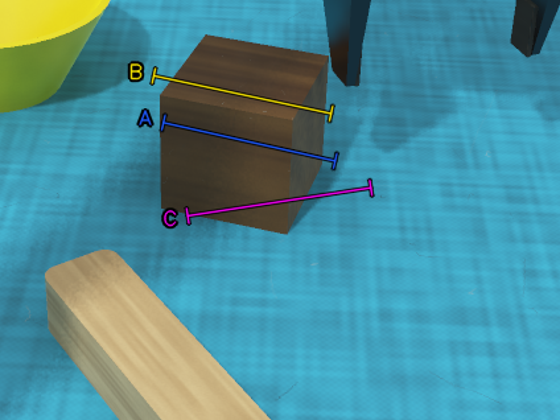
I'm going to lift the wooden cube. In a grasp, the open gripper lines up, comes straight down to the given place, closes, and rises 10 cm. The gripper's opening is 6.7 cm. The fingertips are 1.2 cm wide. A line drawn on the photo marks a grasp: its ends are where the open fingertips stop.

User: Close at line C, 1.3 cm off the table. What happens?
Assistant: It slips out as the fingers close.
